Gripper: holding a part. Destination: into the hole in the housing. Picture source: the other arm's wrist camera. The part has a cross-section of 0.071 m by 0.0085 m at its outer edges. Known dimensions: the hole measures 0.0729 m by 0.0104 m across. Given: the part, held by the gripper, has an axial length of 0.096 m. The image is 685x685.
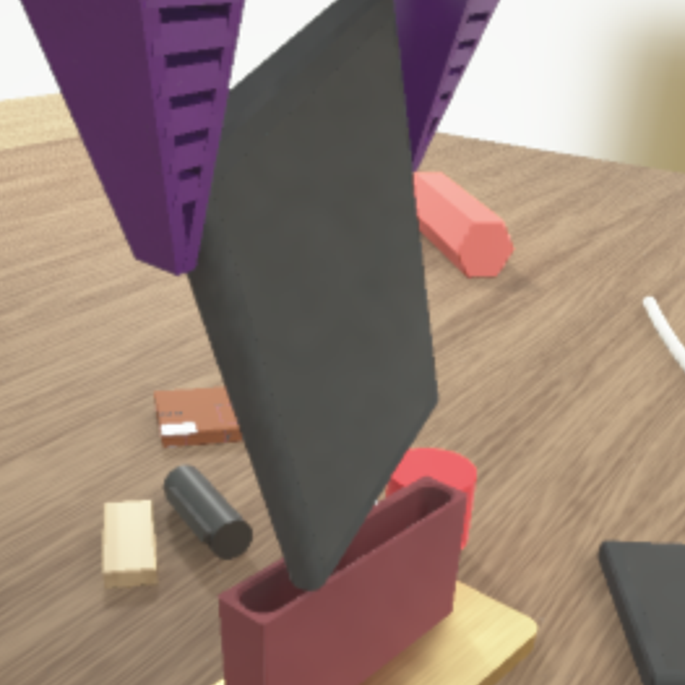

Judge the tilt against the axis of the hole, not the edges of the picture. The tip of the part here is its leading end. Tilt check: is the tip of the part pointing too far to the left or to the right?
right
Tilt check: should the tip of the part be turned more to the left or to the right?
left
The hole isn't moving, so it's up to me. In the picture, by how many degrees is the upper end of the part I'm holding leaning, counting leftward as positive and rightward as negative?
11.0°
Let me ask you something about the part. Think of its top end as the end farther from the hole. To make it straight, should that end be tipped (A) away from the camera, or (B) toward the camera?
A
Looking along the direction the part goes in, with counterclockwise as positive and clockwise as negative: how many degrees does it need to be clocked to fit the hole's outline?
-13.8°
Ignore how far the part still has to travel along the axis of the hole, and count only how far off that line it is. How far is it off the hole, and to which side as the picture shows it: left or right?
3 mm to the right
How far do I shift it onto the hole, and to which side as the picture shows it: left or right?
3 mm to the left
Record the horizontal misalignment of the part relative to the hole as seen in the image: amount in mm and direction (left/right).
3 mm right
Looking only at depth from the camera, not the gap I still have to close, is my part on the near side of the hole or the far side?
It's on the far side.
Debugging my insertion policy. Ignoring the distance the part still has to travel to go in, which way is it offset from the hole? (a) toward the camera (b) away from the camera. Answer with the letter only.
b
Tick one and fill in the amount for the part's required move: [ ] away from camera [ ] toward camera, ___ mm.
Toward camera, 6 mm
